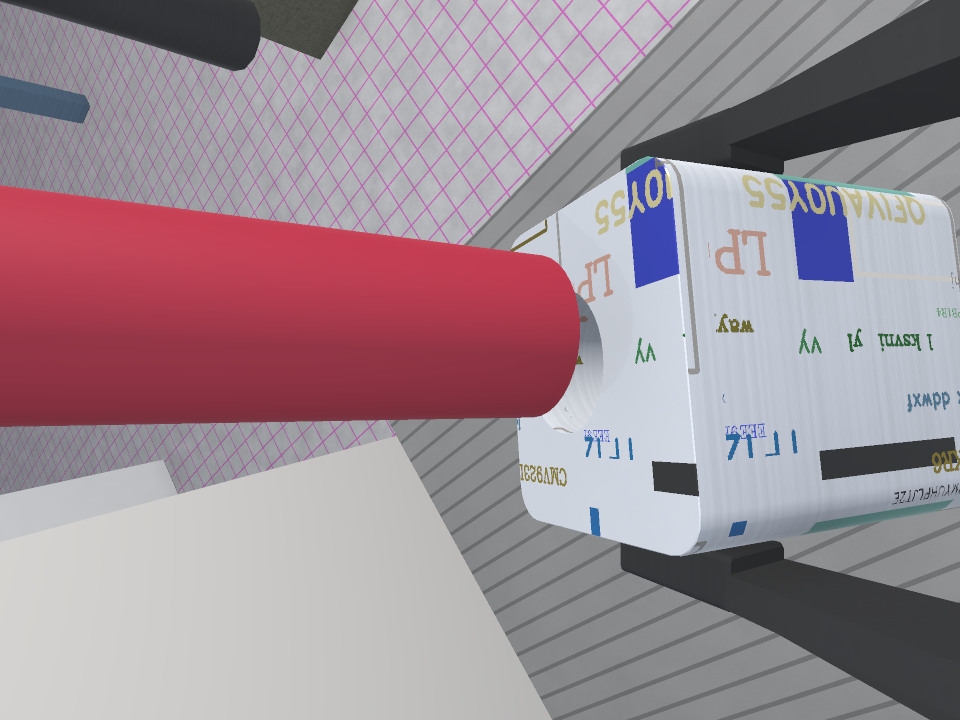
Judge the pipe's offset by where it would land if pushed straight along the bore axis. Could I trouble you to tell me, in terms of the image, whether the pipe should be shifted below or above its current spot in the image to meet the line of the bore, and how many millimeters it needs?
Below, 3.5 mm

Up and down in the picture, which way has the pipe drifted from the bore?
Up

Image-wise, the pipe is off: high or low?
High

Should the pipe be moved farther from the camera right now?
Yes

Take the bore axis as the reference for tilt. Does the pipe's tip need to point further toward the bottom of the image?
No

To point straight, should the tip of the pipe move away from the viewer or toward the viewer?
toward

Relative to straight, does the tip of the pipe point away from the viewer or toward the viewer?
away

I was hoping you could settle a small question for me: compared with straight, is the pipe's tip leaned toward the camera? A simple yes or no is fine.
No
